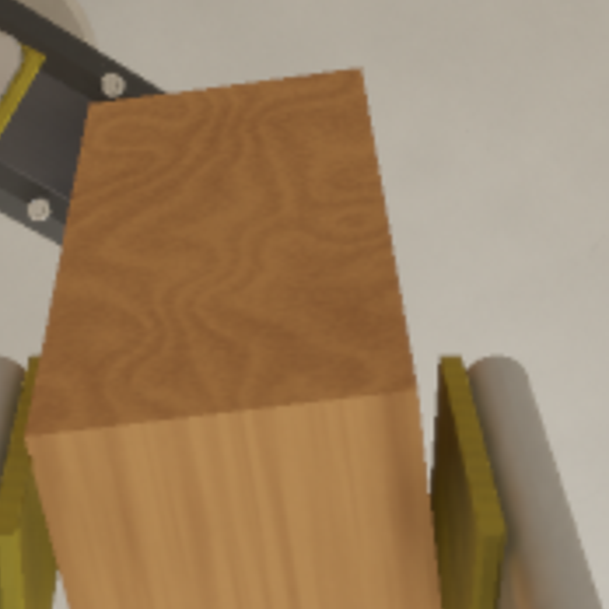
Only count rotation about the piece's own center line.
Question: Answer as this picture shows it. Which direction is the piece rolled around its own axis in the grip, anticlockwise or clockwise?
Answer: anticlockwise
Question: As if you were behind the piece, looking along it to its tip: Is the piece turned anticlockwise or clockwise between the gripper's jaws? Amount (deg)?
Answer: anticlockwise, 8°
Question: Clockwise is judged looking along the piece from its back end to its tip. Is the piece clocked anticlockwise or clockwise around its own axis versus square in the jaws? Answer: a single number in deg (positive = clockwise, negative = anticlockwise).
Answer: -8
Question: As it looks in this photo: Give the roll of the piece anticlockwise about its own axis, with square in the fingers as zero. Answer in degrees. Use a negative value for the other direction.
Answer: 8
